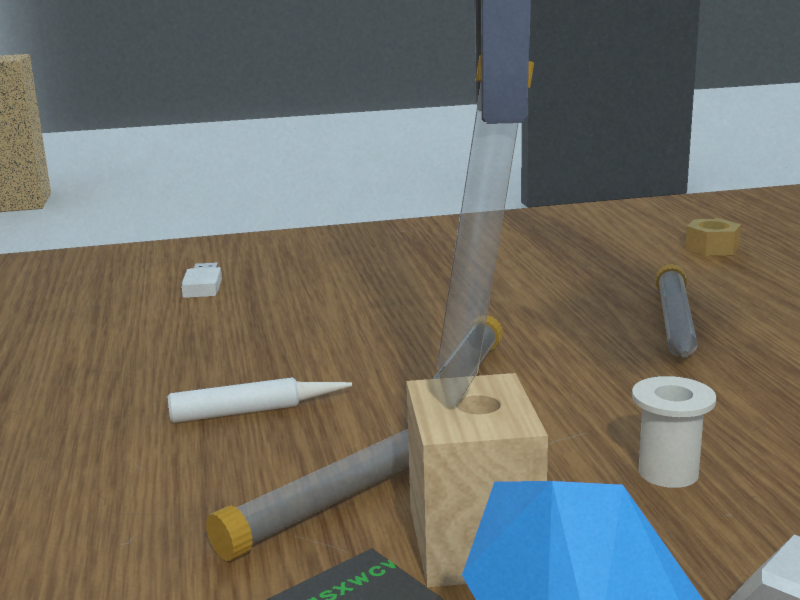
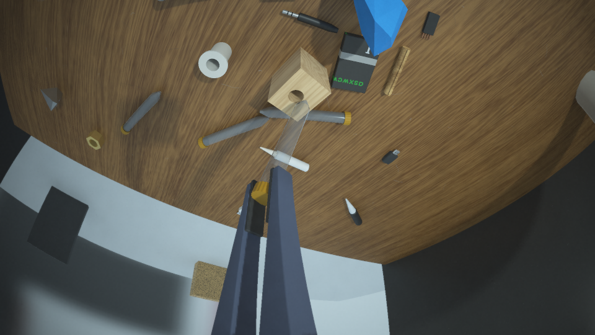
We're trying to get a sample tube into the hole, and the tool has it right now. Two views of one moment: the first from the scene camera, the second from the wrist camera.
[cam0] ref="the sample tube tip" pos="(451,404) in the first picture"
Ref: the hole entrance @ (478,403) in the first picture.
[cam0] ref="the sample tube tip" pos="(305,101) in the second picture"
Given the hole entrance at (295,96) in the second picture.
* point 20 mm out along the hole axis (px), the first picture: (477,337)
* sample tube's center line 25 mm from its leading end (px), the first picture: (465,316)
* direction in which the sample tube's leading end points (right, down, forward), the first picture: [-0.14, 0.98, 0.16]
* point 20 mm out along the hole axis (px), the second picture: (295,111)
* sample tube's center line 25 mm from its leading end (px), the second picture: (297,120)
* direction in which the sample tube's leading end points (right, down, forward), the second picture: [0.25, -0.73, 0.64]
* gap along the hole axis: 1.6 mm
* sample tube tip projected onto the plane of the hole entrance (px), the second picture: (305,100)
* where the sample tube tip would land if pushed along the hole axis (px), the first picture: (451,410)

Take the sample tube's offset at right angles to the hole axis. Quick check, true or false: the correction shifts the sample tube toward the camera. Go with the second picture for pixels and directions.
True

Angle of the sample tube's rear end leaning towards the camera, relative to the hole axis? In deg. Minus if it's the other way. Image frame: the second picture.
0

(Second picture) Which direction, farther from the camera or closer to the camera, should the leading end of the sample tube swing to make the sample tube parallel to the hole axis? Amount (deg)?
0 degrees

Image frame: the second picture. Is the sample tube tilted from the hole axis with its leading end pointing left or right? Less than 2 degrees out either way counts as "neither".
right

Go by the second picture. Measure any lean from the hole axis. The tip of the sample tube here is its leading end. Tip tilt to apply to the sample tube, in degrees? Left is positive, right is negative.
+15°
